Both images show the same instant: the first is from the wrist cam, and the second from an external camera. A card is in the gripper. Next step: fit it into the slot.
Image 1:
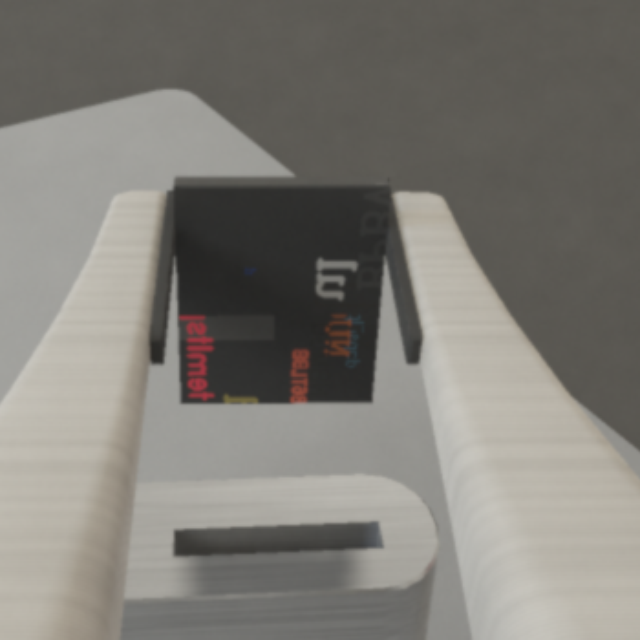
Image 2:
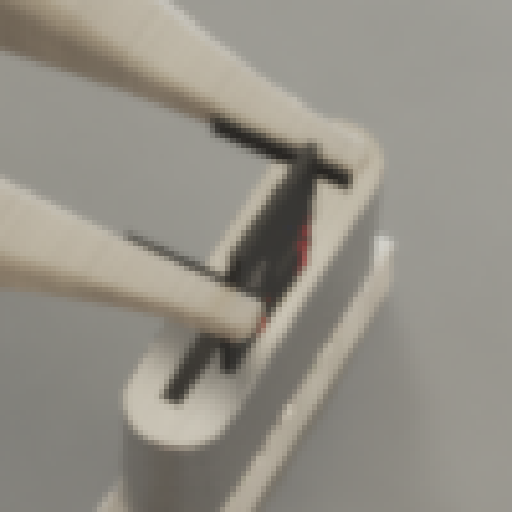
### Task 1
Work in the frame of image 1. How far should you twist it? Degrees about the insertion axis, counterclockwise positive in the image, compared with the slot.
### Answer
+2
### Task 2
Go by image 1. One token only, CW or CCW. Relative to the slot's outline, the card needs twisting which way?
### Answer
CCW
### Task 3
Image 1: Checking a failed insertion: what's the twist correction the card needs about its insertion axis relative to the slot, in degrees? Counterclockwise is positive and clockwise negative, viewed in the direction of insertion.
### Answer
2°
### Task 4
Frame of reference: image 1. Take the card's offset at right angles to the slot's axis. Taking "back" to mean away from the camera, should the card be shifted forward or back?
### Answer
forward
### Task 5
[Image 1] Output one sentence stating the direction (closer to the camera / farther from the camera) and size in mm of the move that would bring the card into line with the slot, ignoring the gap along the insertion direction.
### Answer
Move it 9.2 mm closer to the camera.
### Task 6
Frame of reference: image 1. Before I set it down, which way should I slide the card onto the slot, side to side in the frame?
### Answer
Right
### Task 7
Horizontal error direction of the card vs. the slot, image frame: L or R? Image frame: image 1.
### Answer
L
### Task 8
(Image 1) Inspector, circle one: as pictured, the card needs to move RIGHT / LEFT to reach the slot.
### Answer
Right
